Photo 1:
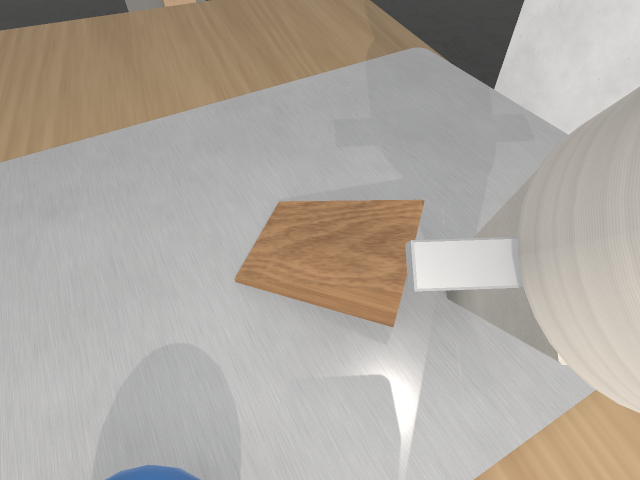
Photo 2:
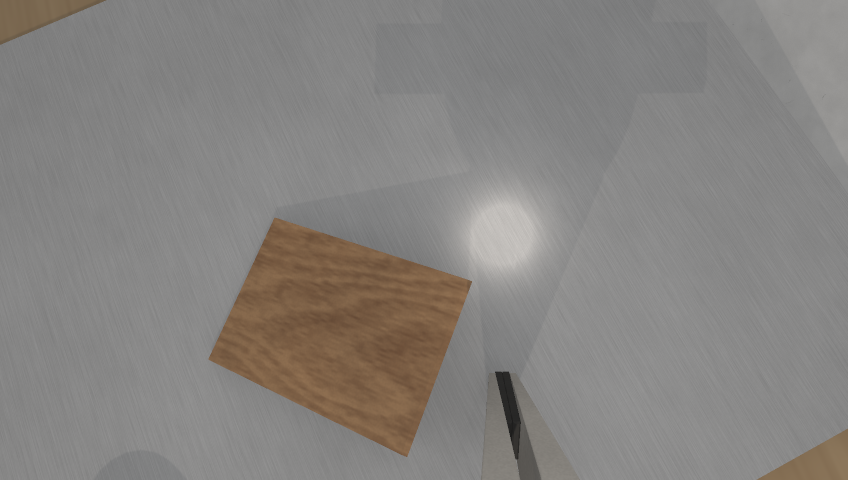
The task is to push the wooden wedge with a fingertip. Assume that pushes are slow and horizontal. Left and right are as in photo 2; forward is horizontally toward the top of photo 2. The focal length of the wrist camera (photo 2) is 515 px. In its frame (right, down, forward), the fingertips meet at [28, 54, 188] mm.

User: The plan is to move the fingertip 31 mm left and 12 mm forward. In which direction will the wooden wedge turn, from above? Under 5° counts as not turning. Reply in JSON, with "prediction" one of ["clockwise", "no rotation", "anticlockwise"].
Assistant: {"prediction": "no rotation"}
